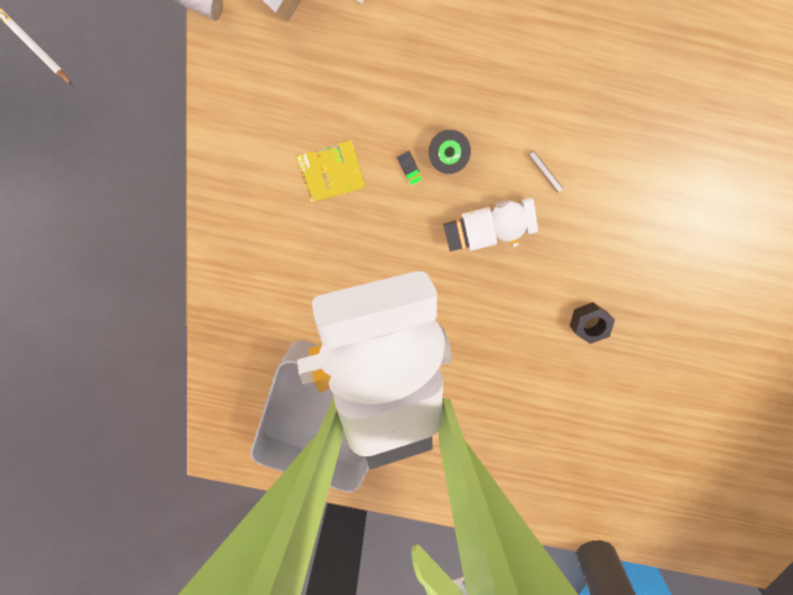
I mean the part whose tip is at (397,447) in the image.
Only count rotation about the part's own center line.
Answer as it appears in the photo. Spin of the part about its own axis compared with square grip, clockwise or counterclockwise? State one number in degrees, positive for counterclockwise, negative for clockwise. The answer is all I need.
+17.8
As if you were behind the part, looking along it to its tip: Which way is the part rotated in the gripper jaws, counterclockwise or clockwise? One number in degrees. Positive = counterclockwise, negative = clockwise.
+17.8
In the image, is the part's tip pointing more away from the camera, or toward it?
away
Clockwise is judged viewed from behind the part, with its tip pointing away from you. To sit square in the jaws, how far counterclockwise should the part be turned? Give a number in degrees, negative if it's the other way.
-17.8
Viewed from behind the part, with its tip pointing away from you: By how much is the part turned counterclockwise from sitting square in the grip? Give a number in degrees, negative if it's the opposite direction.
+17.8
